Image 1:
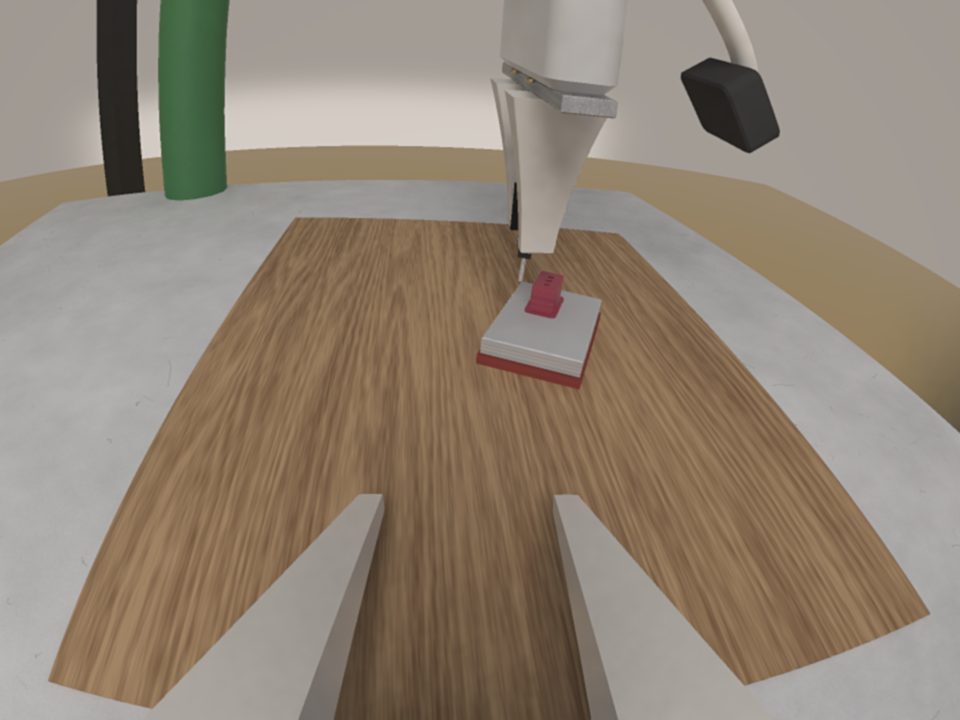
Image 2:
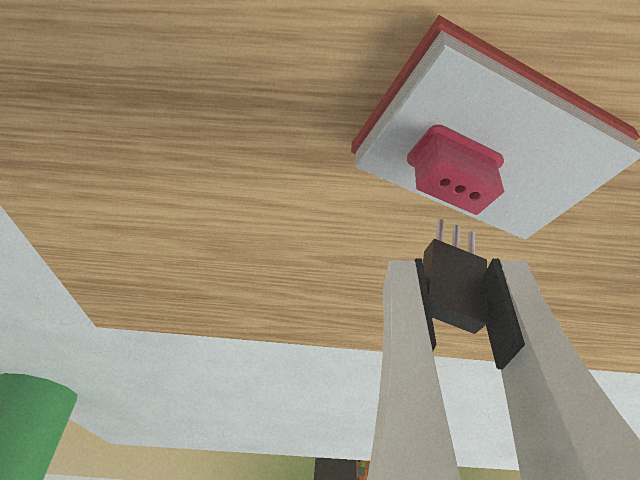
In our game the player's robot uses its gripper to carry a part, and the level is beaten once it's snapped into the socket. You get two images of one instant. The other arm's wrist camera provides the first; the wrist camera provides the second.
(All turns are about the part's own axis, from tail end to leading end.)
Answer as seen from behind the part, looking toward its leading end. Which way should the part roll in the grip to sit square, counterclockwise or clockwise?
counterclockwise
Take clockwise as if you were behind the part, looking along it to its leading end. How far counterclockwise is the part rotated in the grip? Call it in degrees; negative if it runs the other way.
-17
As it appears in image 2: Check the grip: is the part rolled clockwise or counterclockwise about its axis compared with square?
clockwise
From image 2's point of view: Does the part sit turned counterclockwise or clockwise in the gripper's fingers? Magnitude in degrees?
clockwise, 17°
